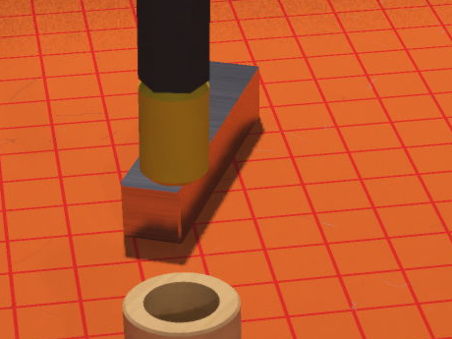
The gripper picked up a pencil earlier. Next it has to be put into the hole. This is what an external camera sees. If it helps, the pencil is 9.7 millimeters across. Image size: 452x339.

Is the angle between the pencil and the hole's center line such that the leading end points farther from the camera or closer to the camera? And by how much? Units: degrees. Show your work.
If it were straight, the pencil would be seen about 62° from end-on
It's seen about 61° from end-on
Its back end leans 62 - 61 = 1° closer to the camera, so its leading end points farther from the camera
Answer: 1° farther
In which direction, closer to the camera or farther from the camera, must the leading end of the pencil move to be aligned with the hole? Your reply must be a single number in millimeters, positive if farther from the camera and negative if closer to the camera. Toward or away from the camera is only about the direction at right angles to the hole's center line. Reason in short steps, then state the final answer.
Leading end at [174, 173], hole at [181, 301]
Gap along the axis ≈ 21.2 mm
Pushed straight in, it lands at [179, 301]
Its miss has a component of 0.6 px farther from the camera
Scale that way ≈ 3.67 px/mm
Offset = 0.6 / 3.67 = 0.2 mm
Answer: -0.2
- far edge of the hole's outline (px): [180, 281]
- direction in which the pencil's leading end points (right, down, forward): [-0.03, 0.84, 0.54]
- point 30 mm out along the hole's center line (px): [174, 116]
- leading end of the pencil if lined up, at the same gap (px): [176, 173]
